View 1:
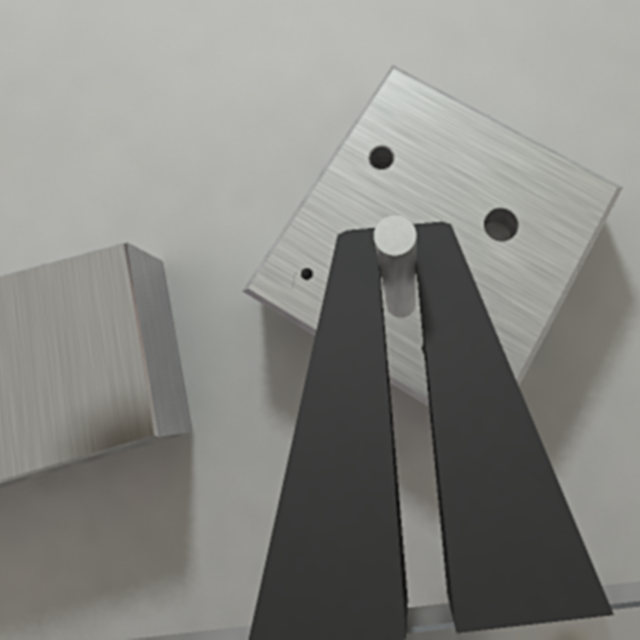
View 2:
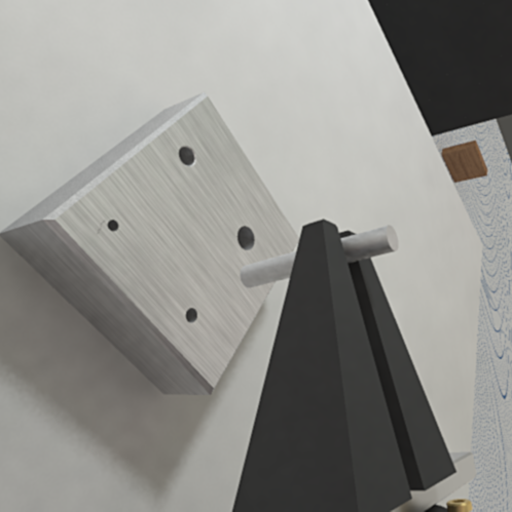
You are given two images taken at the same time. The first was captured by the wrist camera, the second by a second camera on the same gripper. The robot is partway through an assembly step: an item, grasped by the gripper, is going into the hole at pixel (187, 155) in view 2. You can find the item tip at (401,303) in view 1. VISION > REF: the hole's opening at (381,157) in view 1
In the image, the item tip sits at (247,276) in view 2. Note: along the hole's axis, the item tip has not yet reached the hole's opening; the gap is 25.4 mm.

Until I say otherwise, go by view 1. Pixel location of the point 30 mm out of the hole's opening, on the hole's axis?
(373,106)

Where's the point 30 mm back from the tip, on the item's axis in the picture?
(396,256)

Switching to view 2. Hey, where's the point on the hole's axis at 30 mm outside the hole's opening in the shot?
(264,129)

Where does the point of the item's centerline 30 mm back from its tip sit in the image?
(351,248)

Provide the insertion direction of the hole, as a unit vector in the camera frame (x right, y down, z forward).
[-0.85, 0.19, 0.48]

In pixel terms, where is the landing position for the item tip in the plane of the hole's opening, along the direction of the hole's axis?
(178,286)

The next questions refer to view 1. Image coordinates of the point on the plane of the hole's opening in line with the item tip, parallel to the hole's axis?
(403,318)

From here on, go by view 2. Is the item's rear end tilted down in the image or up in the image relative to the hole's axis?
up

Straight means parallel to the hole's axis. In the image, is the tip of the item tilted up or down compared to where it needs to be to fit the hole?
down

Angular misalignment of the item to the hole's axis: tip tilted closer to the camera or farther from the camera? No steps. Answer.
closer

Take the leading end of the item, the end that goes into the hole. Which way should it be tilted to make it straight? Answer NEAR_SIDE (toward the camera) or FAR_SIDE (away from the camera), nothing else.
FAR_SIDE

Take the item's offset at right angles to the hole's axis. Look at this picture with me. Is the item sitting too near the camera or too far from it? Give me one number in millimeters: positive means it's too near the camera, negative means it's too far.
+15.5 mm

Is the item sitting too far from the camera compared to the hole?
No

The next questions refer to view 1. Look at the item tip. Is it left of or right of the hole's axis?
right

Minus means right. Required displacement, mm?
5.7 mm
